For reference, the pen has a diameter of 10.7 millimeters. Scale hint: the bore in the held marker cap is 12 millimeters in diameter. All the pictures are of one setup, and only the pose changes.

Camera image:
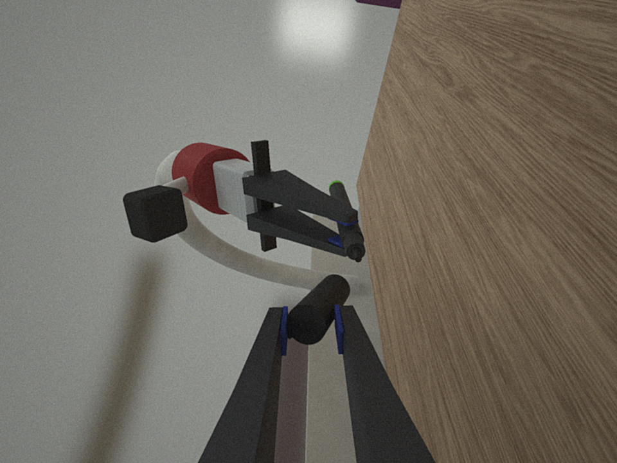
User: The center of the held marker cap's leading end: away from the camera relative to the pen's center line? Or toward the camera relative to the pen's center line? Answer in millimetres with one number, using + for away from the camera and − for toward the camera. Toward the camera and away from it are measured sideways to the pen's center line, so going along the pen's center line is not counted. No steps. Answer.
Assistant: 6.2
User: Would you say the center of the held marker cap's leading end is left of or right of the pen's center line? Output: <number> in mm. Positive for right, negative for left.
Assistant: -13.4
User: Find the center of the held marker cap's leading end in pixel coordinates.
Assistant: (335, 288)
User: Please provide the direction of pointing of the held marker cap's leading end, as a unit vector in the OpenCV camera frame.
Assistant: [0.30, -0.11, 0.95]

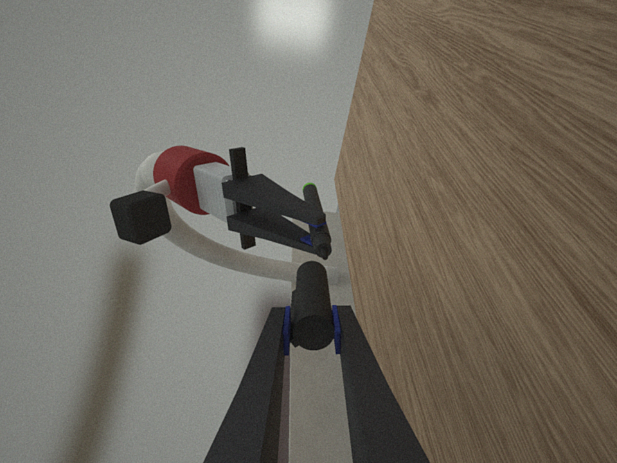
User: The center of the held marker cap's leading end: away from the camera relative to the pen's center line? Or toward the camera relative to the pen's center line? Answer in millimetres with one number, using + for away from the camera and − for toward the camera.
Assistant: -10.4
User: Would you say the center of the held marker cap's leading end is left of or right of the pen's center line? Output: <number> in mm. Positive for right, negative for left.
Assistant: -8.1
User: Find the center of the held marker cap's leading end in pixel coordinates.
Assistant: (311, 274)
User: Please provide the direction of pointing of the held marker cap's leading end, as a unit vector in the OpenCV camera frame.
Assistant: [-0.01, -0.32, 0.95]

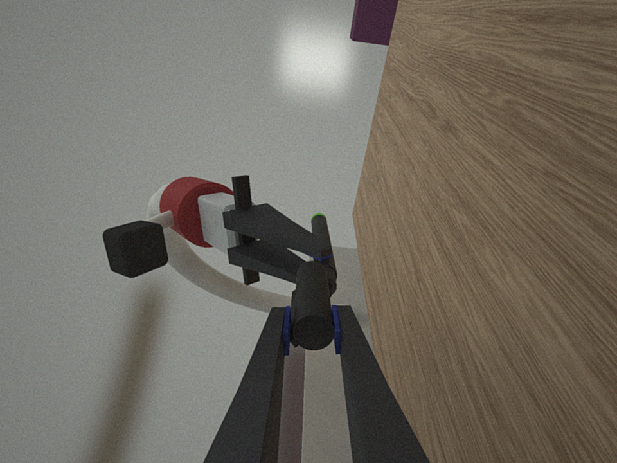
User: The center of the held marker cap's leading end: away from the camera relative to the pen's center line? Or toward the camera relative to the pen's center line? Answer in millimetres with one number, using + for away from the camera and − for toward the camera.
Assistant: -12.2
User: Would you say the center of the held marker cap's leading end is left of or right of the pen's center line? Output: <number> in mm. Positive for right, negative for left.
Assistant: -6.8
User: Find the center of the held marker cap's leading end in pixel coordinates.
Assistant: (311, 274)
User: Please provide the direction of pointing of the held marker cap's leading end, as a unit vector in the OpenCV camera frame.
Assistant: [-0.01, -0.32, 0.95]

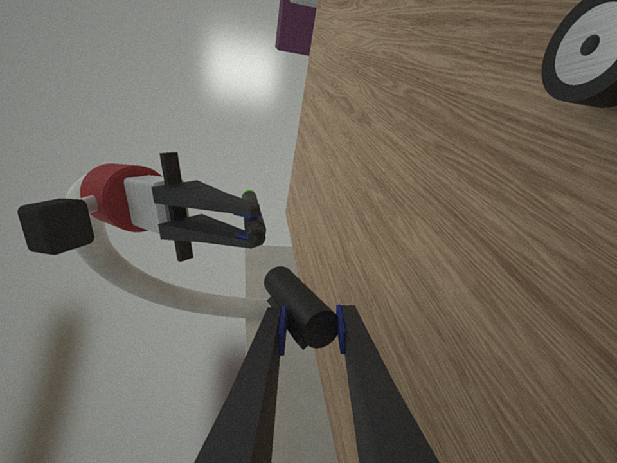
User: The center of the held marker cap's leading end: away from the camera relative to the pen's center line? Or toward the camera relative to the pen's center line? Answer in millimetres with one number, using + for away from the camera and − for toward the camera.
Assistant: 9.3
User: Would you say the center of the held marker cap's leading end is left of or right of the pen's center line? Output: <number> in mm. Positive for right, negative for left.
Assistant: 5.5
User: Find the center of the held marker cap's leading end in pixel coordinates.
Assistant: (278, 280)
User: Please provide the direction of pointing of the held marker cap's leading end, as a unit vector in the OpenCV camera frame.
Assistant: [-0.41, -0.25, 0.88]
